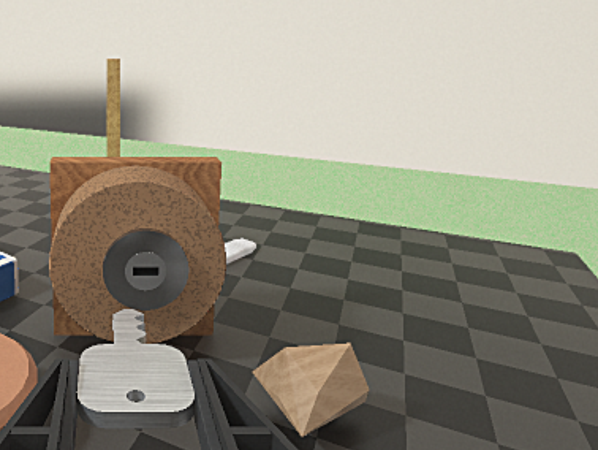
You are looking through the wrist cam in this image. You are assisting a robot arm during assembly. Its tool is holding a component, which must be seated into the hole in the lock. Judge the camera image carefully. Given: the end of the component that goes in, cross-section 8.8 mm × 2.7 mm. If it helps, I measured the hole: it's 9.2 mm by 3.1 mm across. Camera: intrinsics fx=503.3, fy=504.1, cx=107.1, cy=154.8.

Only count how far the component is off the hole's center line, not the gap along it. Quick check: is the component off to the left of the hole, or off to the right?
It's off to the left.
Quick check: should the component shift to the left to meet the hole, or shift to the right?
It should shift to the right.
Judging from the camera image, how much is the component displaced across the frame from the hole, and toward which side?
7.0 mm toward the left
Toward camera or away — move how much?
4.5 mm away from the camera.
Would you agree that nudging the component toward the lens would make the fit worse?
Yes
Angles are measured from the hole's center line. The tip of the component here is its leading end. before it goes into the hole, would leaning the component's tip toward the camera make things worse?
no
